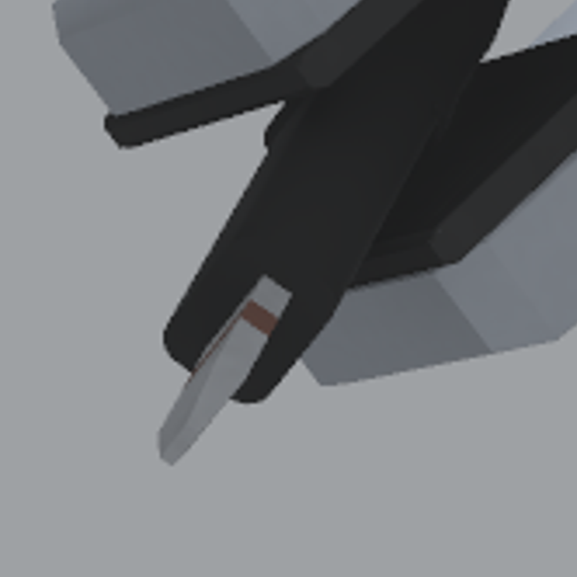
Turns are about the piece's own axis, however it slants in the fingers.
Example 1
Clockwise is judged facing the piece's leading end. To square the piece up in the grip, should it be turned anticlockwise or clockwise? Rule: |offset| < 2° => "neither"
clockwise
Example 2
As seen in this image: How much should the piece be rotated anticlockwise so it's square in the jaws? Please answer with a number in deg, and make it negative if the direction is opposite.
-19
